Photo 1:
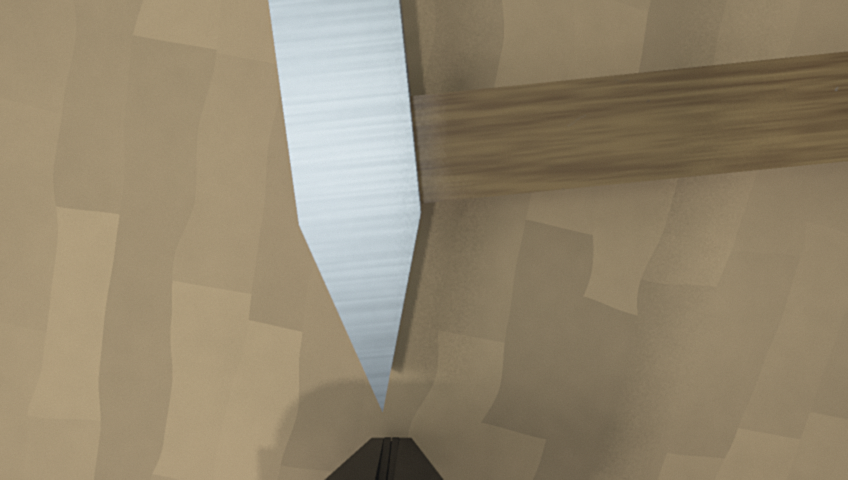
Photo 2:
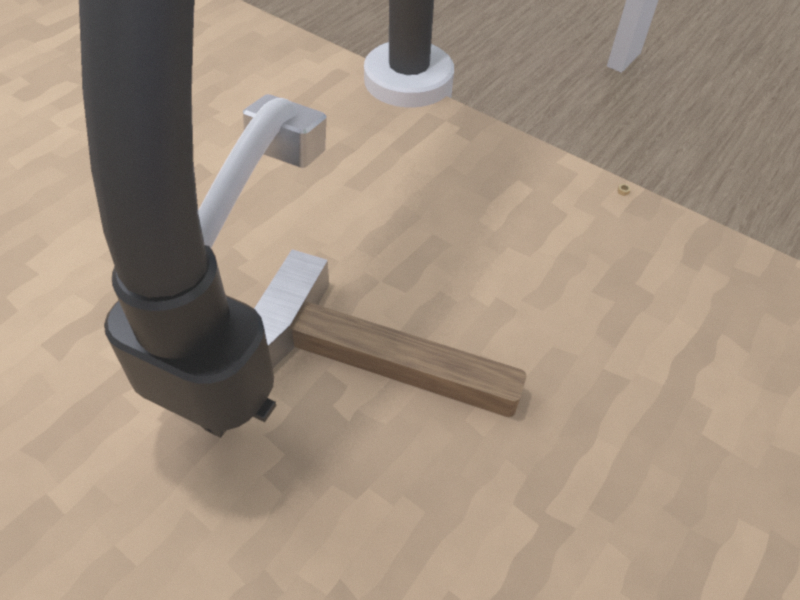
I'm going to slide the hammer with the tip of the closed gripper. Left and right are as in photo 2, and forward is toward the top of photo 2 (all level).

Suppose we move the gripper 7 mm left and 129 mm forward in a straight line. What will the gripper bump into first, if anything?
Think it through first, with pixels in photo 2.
Path of the gripper's tip: (219, 426) to (236, 276)
Height above the table: 5 mm to 5 mm
After 18 mm, a finger hits the hammer at (236, 374).
Answer: The hammer
